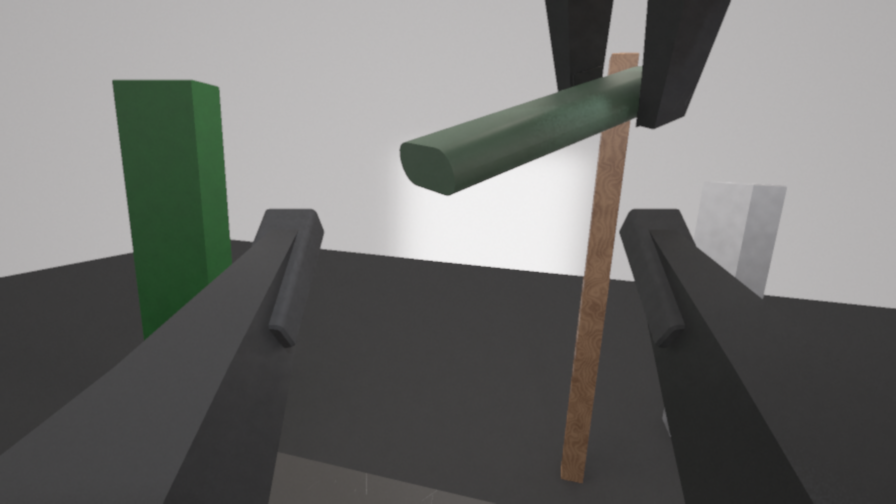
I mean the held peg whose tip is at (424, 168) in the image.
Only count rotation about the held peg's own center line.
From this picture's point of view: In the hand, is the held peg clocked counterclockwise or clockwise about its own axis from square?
Counterclockwise
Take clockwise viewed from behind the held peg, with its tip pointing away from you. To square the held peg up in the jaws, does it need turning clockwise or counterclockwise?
Counterclockwise
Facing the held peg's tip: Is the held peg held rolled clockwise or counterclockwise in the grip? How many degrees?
8 degrees counterclockwise
